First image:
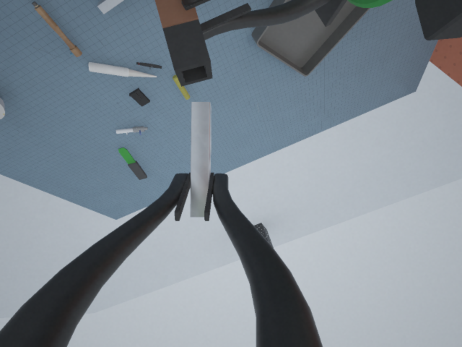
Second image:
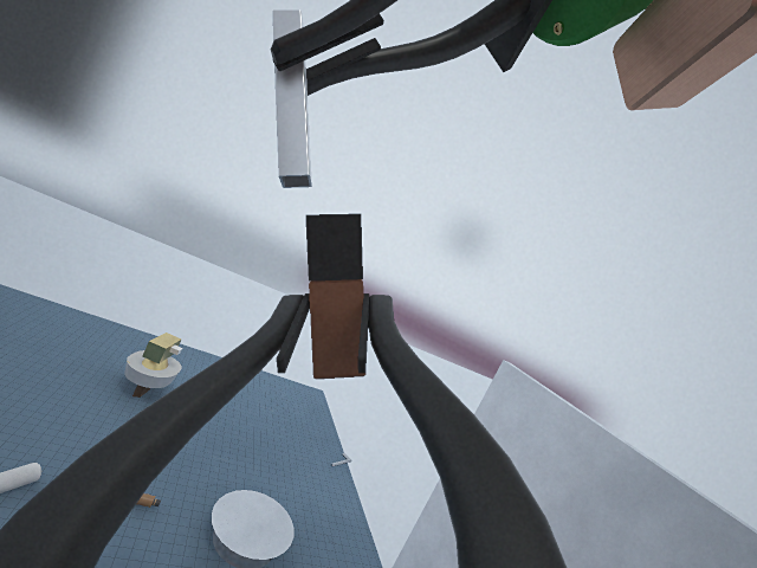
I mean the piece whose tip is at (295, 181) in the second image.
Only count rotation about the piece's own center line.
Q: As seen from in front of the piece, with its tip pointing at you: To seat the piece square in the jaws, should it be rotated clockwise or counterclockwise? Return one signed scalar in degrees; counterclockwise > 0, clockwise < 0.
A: 0
